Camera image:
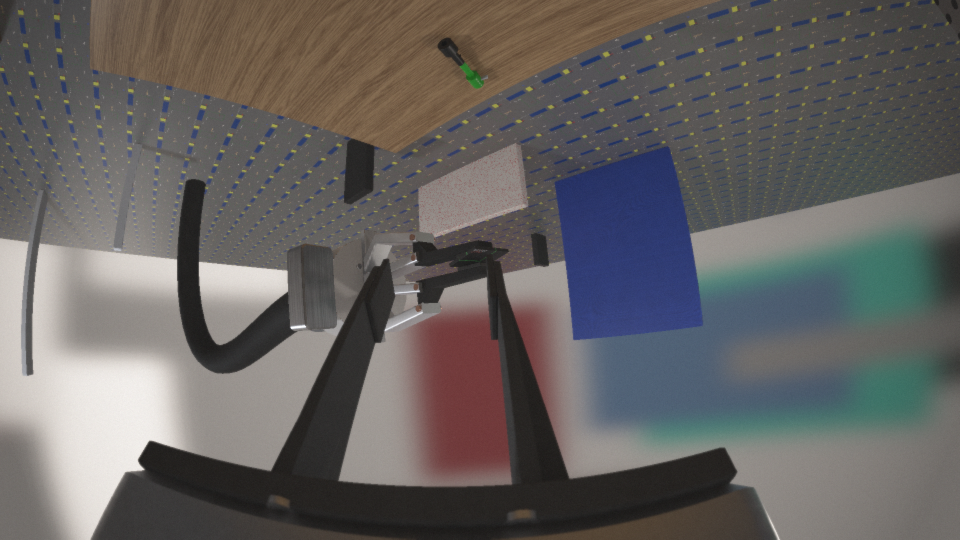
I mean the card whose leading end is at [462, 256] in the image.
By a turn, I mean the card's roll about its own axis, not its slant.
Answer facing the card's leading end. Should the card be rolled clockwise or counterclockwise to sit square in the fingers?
Clockwise
